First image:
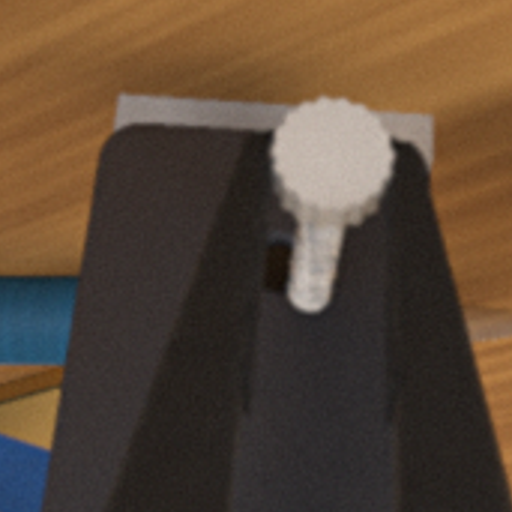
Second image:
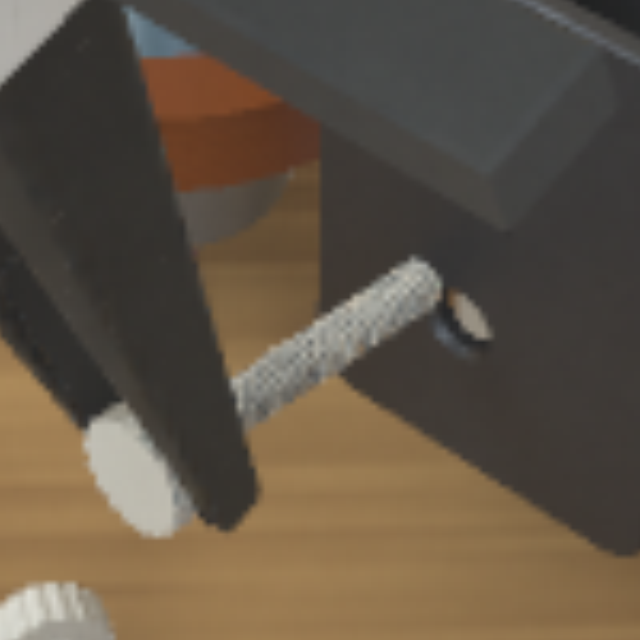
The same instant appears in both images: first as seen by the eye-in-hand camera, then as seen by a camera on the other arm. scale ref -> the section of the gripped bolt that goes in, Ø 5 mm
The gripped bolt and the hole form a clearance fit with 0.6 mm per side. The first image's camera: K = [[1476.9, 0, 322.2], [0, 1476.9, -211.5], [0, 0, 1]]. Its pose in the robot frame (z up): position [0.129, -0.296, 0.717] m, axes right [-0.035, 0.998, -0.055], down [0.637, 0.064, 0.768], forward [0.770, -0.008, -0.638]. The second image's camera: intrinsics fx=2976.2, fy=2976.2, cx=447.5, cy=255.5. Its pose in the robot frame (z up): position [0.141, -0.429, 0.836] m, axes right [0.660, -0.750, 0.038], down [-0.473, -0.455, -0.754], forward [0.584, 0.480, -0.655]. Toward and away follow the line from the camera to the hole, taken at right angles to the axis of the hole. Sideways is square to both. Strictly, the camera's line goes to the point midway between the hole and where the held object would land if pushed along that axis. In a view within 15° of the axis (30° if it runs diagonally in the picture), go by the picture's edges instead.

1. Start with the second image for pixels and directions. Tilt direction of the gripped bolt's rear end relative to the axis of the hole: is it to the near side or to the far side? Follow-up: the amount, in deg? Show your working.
Leading end at (424, 281)
30 mm back along its center line: (188, 439)
If it were straight, that would be at (197, 445)
The difference has a component of 3.4 px to the far side
At about 5.67 px/mm, that's 3.4 / 5.67 = 0.6 mm
Its rear end leans asin(0.6 / 30) = 1° that way, so its leading end points to the near side
So: Far side, 1°

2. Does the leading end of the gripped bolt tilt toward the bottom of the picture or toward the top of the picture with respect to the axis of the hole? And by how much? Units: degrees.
Down, 2°

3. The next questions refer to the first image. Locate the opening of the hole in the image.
(279, 262)

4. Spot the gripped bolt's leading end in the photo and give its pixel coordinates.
(309, 291)

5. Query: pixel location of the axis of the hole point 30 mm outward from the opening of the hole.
(282, 150)

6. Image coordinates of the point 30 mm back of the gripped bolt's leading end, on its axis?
(327, 182)

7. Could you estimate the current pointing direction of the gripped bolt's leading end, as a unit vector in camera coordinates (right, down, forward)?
[-0.07, 0.63, 0.77]

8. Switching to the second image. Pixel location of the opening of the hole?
(458, 324)

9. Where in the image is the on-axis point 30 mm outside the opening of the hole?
(233, 490)

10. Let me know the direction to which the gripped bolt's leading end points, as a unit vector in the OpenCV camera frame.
[0.69, -0.46, 0.57]

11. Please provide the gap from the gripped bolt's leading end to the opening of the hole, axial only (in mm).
0.7 mm

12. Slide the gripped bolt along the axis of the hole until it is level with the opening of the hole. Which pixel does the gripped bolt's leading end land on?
(429, 278)

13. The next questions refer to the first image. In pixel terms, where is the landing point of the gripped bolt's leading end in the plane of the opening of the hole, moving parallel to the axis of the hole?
(309, 293)

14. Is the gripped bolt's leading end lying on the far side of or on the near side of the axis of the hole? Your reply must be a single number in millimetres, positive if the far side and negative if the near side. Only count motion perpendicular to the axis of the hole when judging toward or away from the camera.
-3.6

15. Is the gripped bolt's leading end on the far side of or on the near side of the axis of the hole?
Near side
